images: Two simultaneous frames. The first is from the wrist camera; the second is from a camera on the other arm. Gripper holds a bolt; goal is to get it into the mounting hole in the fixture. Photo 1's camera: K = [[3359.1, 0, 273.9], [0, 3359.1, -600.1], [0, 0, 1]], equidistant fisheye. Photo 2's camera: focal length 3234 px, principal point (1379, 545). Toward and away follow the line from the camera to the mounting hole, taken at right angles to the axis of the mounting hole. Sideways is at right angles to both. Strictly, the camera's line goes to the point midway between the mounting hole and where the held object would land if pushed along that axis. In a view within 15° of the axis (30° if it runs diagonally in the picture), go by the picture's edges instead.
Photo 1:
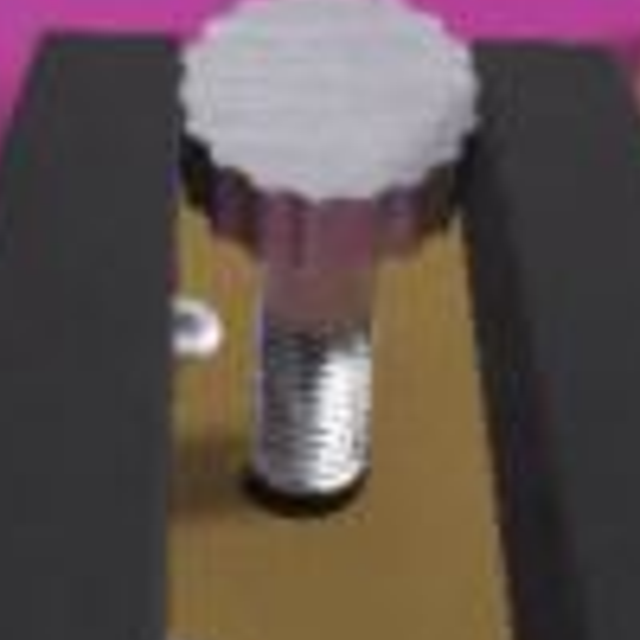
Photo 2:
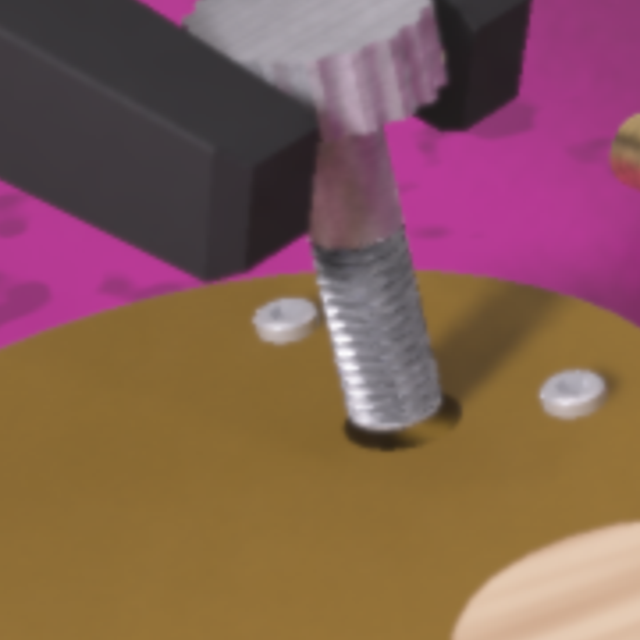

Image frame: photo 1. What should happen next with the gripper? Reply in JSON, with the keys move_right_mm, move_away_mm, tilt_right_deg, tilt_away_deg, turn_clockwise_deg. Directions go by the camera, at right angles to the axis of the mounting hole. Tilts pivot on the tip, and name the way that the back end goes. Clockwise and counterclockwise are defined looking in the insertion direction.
{"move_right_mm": -0.3, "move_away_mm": 0.0, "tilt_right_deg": 0, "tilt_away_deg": 0, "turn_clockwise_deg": 0}
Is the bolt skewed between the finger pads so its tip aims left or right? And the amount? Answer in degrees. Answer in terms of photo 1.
0°
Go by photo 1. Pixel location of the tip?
(307, 453)
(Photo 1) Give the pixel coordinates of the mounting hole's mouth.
(299, 464)
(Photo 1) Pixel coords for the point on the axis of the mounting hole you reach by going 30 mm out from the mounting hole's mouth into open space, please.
(324, 68)
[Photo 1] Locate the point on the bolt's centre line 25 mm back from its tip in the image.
(327, 127)
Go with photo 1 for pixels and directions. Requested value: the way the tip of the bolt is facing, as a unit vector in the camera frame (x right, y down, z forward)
[-0.03, 0.83, 0.55]
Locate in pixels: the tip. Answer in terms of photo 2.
(396, 407)
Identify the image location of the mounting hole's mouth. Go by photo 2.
(403, 419)
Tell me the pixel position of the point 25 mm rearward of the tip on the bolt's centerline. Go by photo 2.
(315, 50)
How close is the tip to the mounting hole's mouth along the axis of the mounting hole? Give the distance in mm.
1 mm
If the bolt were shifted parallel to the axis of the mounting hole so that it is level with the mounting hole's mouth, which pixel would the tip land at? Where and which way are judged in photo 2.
(399, 422)
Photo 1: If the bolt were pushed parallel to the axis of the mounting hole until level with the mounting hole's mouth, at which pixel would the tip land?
(306, 465)
